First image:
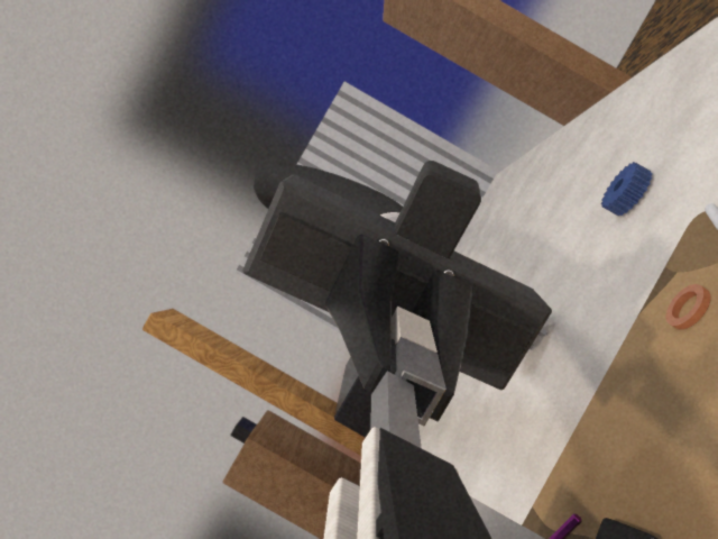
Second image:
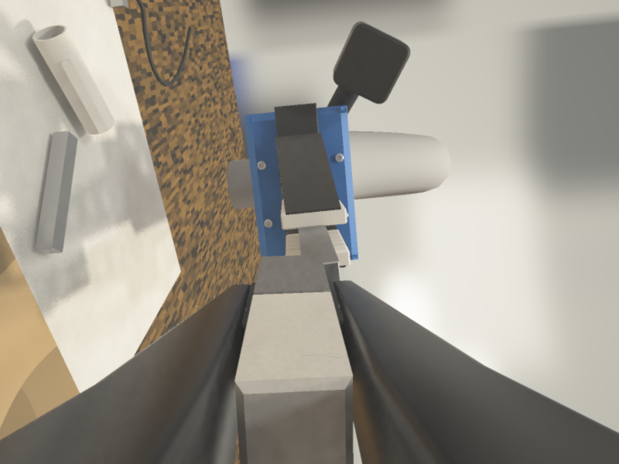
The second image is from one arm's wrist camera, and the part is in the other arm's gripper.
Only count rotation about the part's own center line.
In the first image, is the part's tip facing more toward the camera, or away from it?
Away
